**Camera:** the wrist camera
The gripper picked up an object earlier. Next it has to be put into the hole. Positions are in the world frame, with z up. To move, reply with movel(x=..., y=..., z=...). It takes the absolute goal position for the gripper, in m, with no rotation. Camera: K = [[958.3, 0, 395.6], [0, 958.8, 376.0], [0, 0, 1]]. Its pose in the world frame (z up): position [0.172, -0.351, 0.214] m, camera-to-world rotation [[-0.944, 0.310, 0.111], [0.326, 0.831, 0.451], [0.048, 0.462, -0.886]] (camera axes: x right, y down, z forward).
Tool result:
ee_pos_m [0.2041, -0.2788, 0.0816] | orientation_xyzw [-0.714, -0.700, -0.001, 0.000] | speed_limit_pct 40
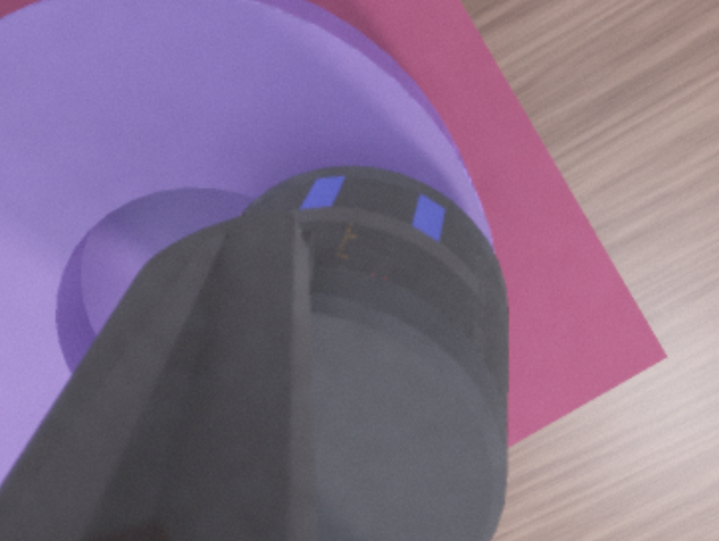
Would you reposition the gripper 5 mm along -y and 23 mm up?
movel(x=0.2041, y=-0.2838, z=0.1046)
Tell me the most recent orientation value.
[-0.714, -0.700, -0.001, 0.000]
